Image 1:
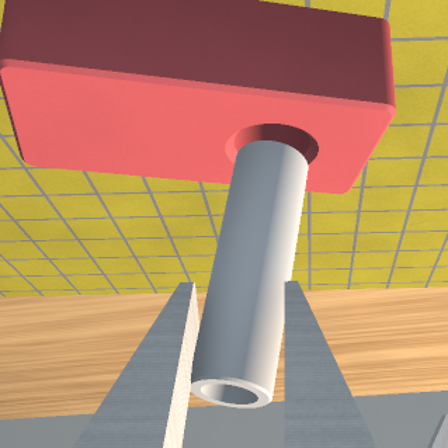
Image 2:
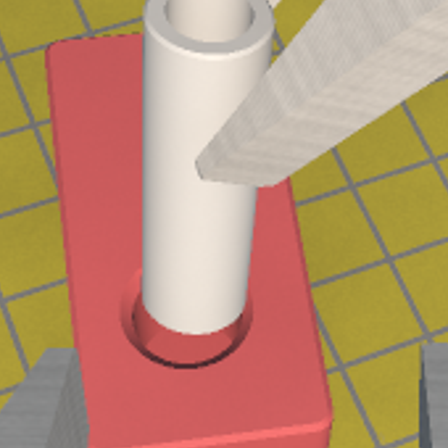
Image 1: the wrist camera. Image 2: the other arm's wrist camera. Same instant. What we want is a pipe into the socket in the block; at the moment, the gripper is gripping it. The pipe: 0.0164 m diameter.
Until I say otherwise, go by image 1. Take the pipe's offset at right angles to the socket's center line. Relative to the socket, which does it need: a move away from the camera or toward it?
away
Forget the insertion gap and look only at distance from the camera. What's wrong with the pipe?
Too close to the camera.
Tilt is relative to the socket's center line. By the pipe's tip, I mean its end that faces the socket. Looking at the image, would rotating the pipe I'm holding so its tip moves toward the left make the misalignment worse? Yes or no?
No
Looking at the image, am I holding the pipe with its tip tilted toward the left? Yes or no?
No
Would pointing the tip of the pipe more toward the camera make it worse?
No
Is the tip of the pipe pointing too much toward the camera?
No
